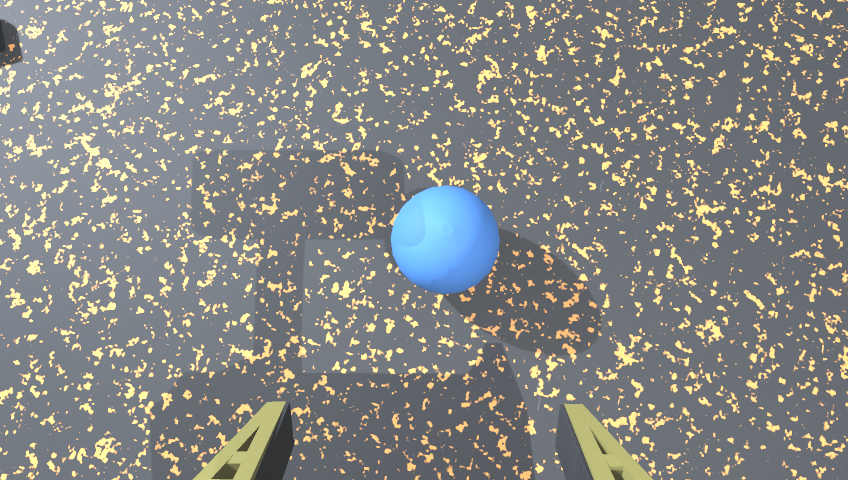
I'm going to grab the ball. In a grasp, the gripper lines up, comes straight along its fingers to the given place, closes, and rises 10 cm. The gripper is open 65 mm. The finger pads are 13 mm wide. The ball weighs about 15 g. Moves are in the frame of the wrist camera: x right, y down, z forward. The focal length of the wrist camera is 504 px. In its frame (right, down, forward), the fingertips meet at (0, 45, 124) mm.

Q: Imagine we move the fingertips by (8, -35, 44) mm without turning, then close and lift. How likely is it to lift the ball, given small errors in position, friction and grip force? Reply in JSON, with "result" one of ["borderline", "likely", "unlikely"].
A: {"result": "borderline"}

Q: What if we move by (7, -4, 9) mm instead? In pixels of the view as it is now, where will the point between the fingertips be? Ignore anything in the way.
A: (452, 398)

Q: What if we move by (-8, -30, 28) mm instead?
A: (396, 291)

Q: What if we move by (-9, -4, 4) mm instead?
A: (387, 402)

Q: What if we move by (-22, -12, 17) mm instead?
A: (345, 357)

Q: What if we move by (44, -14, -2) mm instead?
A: (607, 367)

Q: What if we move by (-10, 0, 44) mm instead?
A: (394, 375)

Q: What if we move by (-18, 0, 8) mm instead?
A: (357, 412)

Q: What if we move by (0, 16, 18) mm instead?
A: (424, 458)
